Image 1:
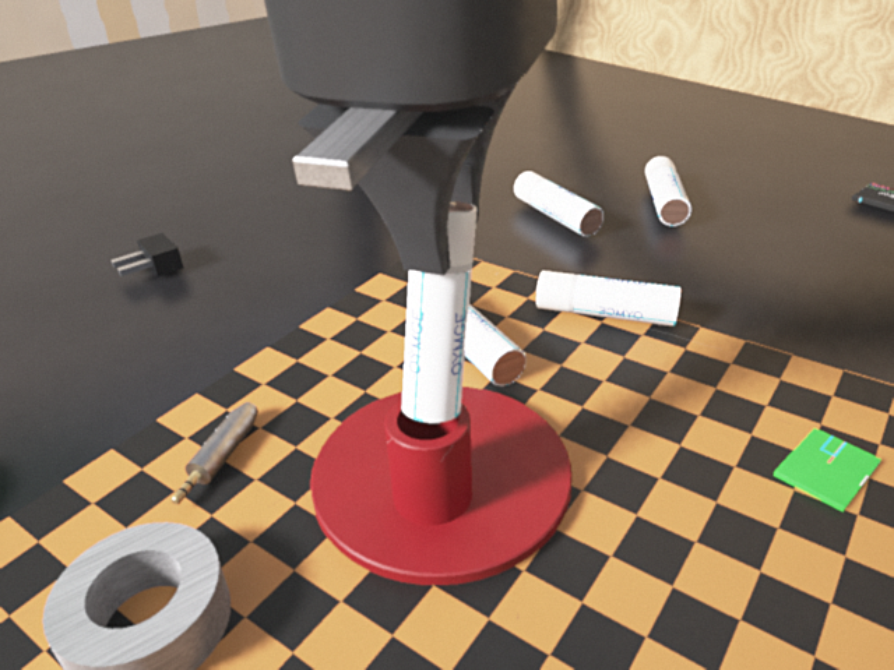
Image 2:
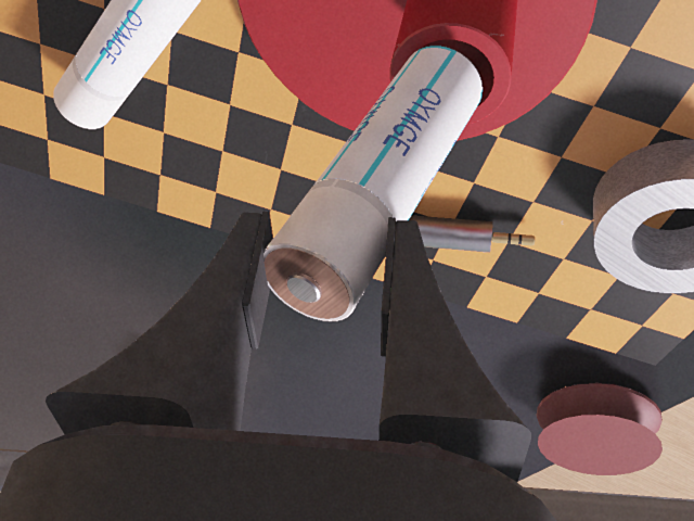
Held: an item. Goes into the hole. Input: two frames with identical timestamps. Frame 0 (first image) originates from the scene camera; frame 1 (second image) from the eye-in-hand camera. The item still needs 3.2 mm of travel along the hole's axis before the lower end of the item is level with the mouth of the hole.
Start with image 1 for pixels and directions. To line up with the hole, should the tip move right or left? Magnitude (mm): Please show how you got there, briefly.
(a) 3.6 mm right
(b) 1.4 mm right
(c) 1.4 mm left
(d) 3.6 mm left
Tip at [431, 409], hole at [427, 418]
Gap along the axis ≈ 3.2 mm
Pushed straight in, it lands at [431, 417]
Its miss has a component of 4.3 px right
Scale that way ≈ 3.15 px/mm
Offset = 4.3 / 3.15 = 1.4 mm
Answer: c
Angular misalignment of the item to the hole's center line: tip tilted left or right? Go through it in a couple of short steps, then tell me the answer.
Tip at [431, 409]
30 mm back along its center line: [437, 320]
If it were straight, that would be at [426, 331]
The difference has a component of 12.0 px right
At about 3.37 px/mm, that's 12.0 / 3.37 = 3.6 mm
Its rear end leans asin(3.6 / 30) = 7° that way, so its tip points left
Answer: left
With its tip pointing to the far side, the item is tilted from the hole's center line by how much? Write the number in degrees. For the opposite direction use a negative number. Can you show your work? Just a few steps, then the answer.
If it were straight, the item would be seen about 50° from end-on
It's seen about 63° from end-on
Its rear end leans 63 - 50 = 13° to the far side, so its tip points to the near side
Answer: -13
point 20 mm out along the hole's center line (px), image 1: [424, 368]
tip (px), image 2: [442, 82]
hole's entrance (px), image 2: [449, 78]
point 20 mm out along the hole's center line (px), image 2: [439, 134]
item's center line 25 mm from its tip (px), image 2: [398, 148]
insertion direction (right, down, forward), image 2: [0.19, -0.74, 0.65]
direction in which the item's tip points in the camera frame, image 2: [0.43, -0.67, 0.60]
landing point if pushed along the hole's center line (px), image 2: [444, 74]
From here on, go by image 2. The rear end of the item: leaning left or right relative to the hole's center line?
left
